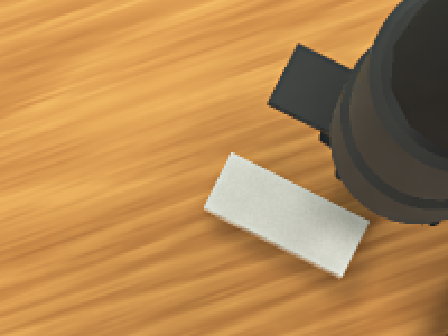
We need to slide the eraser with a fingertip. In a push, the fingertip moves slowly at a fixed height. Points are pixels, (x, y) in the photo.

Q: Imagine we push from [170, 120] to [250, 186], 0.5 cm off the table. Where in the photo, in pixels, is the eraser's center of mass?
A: [286, 215]

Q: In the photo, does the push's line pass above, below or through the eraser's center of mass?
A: Through it

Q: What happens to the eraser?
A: It slides along with almost no turn.
